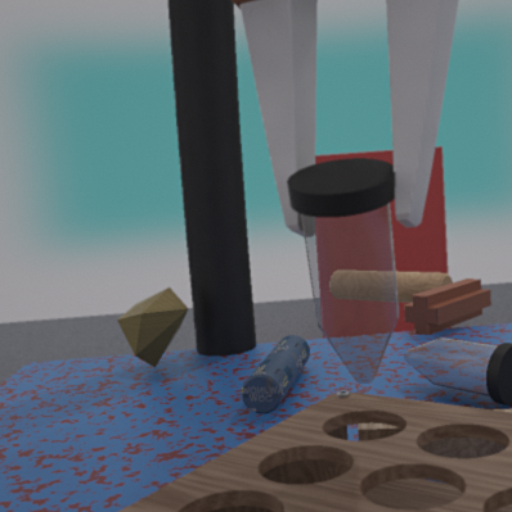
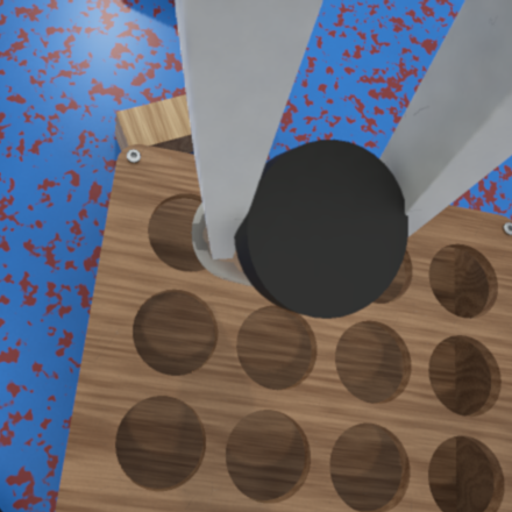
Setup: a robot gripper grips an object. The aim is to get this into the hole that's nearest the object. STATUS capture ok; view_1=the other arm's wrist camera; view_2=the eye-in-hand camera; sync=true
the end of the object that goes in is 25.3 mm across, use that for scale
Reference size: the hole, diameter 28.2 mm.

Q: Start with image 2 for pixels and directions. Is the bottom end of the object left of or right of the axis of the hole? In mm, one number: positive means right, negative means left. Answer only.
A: +4.1
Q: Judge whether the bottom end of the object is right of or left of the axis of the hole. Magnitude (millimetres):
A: Right, 4.1 mm
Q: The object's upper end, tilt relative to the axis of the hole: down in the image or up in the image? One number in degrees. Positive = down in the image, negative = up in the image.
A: +17
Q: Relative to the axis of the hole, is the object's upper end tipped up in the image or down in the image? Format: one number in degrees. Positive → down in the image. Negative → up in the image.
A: +17
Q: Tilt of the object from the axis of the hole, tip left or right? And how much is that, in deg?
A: Left, 5°
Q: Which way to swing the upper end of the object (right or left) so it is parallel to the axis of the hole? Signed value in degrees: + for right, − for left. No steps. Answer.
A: -5
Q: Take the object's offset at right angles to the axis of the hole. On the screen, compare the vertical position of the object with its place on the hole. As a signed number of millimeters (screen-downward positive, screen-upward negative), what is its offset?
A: +6.6 mm
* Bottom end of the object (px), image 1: (364, 378)
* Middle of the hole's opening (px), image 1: (364, 424)
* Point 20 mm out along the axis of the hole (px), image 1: (360, 366)
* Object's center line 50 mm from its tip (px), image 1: (348, 234)
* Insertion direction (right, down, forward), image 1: [0.07, 0.99, 0.15]
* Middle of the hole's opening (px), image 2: (188, 232)
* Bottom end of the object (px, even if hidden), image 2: (212, 234)
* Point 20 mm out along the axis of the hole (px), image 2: (200, 211)
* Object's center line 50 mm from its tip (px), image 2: (284, 231)
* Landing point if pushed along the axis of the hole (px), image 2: (200, 251)
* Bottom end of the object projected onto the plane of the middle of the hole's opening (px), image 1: (368, 433)
